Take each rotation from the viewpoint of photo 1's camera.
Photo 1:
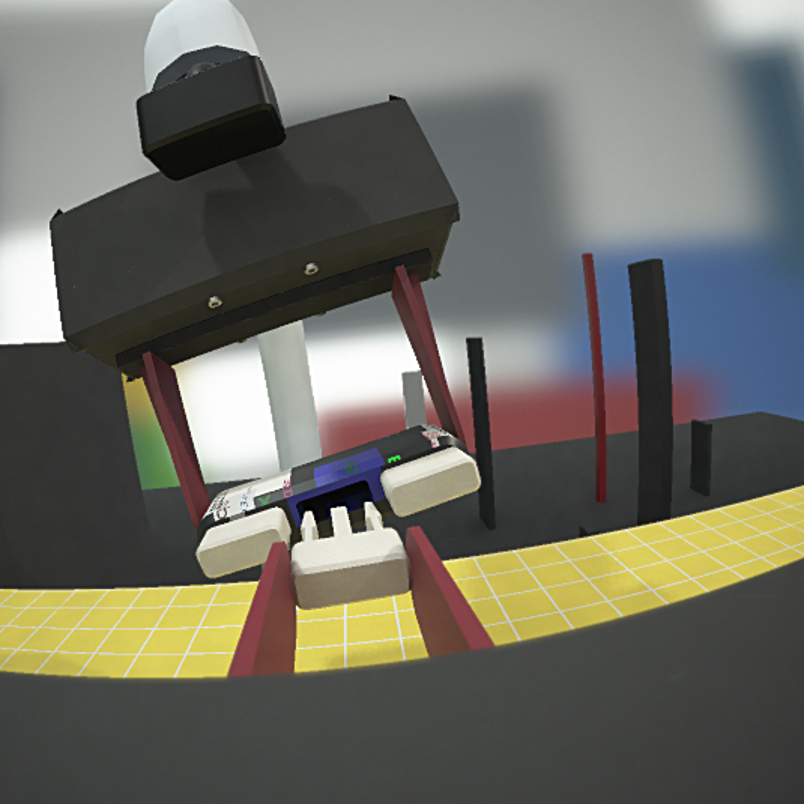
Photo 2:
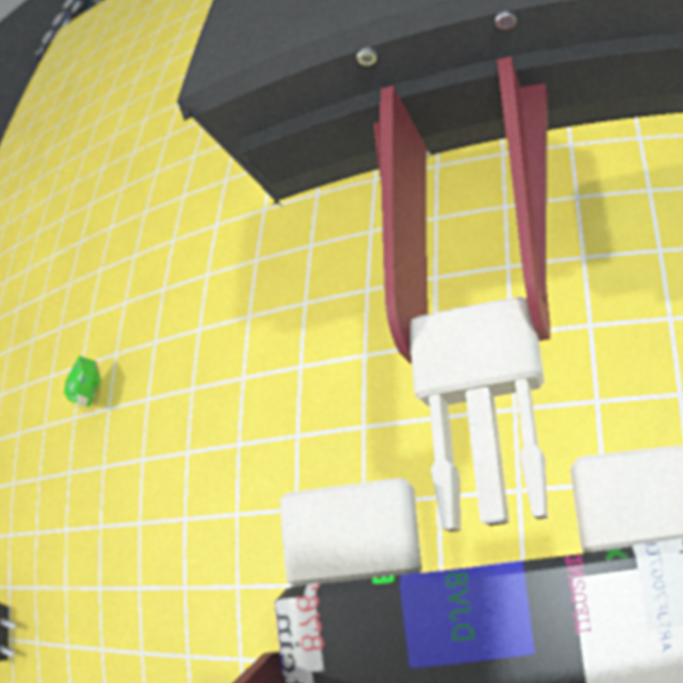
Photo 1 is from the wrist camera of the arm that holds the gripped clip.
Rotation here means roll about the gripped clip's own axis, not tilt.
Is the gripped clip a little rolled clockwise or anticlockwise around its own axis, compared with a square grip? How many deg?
Anticlockwise, 3°

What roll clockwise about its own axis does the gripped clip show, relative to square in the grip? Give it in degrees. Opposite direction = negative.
-3

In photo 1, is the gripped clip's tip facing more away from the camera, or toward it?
Away
